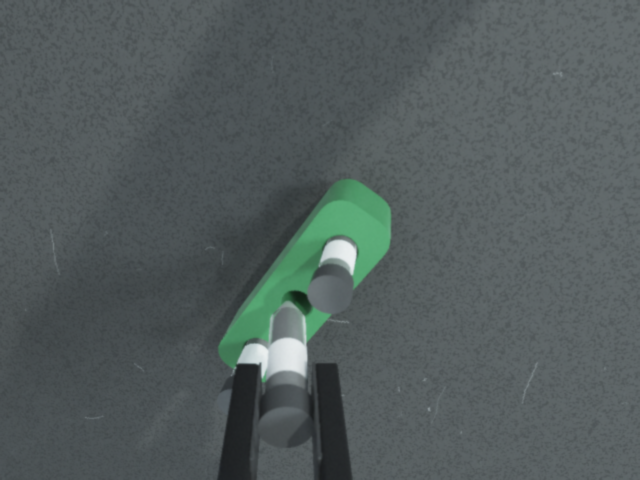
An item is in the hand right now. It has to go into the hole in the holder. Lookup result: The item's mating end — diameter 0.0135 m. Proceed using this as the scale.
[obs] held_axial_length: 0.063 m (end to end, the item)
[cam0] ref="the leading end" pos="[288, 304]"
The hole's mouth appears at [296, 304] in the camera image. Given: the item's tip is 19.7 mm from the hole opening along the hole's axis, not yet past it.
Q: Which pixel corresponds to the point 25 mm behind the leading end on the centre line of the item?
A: [287, 342]
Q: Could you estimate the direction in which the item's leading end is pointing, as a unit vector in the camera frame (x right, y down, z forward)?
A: [-0.05, -0.43, 0.90]
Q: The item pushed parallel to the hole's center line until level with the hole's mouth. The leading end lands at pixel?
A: [297, 280]
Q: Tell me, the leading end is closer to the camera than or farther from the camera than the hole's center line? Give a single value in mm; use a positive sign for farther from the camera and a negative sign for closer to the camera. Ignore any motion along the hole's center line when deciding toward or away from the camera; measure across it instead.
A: -13
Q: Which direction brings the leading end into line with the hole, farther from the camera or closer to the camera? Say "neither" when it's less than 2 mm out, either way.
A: farther
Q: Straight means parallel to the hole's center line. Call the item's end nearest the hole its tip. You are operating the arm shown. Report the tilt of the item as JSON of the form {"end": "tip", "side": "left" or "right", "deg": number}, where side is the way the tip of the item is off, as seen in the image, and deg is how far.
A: {"end": "tip", "side": "left", "deg": 11}
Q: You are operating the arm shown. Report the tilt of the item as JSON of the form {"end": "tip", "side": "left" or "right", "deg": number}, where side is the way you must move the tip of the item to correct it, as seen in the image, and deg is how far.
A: {"end": "tip", "side": "right", "deg": 11}
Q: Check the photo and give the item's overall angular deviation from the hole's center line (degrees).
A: 12
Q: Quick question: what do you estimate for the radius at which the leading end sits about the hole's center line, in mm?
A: 13
